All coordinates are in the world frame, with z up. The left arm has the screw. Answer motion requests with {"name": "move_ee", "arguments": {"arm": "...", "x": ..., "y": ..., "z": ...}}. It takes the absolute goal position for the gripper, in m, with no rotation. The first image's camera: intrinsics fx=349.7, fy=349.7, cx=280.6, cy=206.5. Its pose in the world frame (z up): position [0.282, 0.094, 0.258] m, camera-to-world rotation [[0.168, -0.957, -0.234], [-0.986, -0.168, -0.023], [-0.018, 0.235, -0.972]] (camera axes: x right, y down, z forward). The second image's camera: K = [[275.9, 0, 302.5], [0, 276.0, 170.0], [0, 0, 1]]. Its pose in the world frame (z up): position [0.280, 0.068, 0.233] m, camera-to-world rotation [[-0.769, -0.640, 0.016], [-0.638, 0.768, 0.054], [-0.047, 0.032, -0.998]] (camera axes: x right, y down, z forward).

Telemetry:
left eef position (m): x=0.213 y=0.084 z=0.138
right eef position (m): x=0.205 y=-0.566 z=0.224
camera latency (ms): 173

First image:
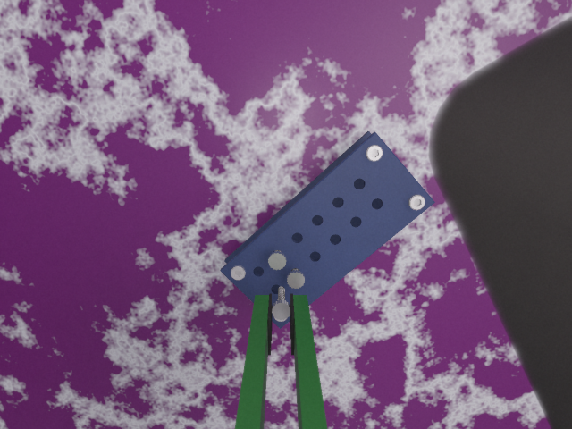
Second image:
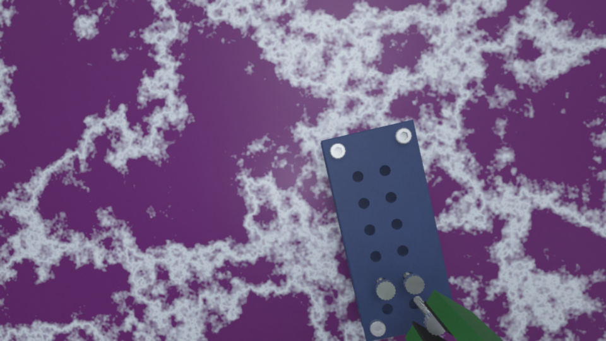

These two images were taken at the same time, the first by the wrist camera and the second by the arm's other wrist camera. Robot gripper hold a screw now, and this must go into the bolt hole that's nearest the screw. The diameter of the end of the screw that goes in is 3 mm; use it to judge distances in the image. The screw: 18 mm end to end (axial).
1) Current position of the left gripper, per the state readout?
x=0.213 y=0.084 z=0.138

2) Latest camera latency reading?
173 ms
